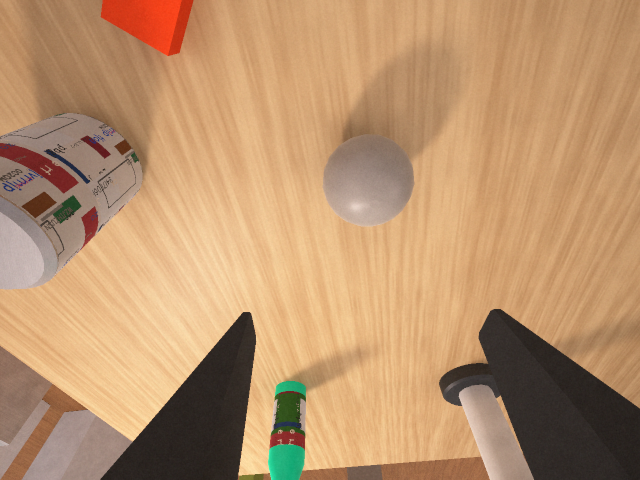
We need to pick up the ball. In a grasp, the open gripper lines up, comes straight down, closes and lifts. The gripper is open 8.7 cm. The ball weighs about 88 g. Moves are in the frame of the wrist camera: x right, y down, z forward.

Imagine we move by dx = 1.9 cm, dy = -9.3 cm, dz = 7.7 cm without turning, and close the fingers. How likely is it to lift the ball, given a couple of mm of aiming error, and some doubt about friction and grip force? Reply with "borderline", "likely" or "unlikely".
unlikely

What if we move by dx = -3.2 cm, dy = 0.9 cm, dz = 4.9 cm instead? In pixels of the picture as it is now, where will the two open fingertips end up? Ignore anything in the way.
[213, 315] and [374, 313]

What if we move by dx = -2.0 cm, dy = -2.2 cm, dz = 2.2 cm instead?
[218, 261] and [412, 259]

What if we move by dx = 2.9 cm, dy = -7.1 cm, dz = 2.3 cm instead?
[329, 154] and [520, 153]

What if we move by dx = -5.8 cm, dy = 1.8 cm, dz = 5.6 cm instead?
[173, 329] and [327, 327]

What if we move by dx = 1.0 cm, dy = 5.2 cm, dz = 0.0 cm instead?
[281, 463] and [512, 459]

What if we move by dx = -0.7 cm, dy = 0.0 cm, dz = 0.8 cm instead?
[242, 319] and [456, 316]

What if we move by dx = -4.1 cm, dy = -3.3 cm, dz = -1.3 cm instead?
[122, 235] and [384, 233]

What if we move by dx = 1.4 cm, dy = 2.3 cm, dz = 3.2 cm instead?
[297, 354] and [476, 351]
